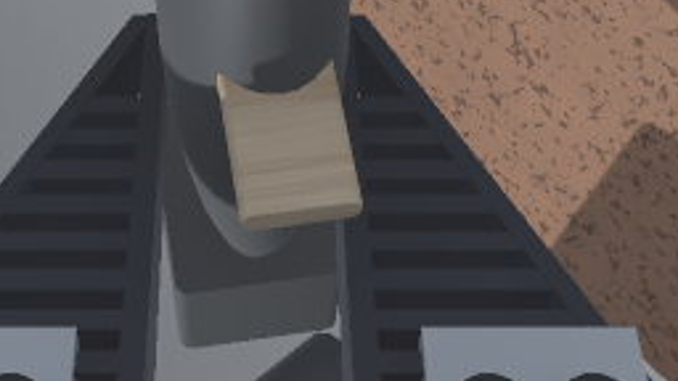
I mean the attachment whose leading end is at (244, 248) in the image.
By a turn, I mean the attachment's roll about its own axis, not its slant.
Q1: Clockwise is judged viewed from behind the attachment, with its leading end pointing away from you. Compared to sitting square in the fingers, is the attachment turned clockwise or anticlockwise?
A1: anticlockwise
